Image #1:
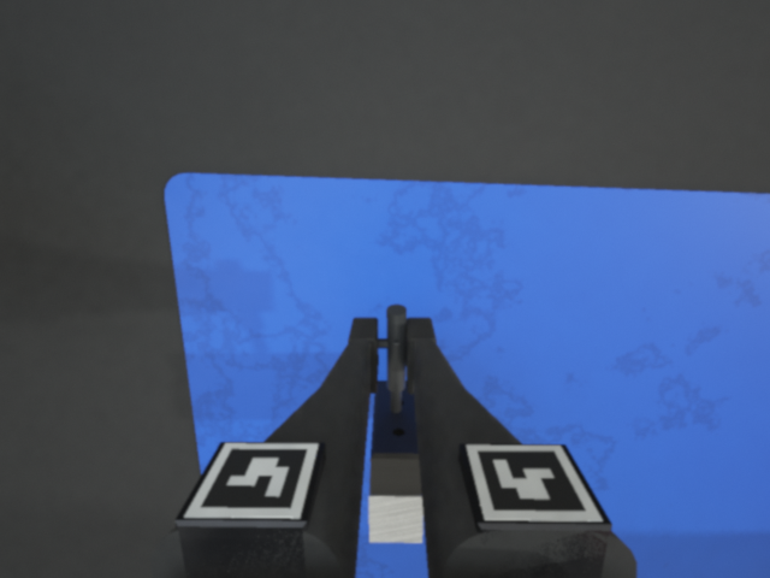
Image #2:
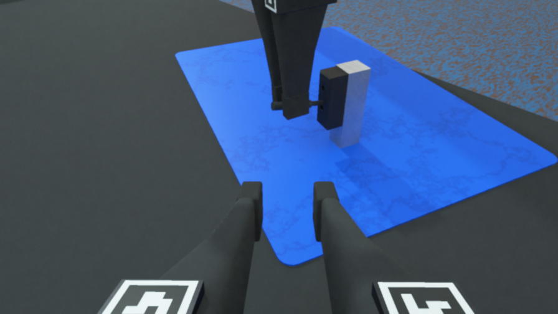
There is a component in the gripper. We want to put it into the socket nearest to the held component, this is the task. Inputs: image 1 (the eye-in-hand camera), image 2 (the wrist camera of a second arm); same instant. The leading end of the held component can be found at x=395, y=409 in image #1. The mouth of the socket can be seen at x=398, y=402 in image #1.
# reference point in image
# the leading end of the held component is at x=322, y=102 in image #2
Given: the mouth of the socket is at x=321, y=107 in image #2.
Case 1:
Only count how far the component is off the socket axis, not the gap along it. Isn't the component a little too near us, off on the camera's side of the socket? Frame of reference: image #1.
Yes
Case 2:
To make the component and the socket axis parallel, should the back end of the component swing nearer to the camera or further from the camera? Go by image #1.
Further
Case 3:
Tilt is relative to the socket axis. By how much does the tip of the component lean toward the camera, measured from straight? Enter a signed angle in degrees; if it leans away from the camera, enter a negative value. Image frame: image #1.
-11°
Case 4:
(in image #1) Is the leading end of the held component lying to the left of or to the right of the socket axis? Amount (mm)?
Left, 1 mm
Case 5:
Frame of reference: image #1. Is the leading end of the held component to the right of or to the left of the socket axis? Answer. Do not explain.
Left
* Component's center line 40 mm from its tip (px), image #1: x=396, y=323
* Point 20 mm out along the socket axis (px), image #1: x=398, y=357
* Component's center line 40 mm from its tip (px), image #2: x=279, y=105
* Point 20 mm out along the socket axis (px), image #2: x=300, y=113
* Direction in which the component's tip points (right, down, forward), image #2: [0.89, -0.13, 0.45]
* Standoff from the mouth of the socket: 1 mm
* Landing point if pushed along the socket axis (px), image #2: x=322, y=102
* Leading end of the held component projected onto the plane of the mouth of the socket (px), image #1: x=395, y=410
